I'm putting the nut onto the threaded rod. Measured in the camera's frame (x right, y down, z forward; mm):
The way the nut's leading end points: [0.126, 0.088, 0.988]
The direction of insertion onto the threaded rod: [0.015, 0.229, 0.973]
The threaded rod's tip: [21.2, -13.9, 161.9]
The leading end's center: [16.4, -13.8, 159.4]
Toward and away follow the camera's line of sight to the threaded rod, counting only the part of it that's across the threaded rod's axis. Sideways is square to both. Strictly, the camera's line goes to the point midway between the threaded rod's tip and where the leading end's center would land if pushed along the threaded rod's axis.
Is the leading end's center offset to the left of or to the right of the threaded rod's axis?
Left

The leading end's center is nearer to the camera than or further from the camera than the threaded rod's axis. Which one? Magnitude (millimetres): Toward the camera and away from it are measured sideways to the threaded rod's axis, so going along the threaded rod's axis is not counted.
Nearer, 2.1 mm

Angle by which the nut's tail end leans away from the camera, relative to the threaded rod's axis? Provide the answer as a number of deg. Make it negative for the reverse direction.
-10

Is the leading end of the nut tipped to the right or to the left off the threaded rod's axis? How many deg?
Right, 4 degrees
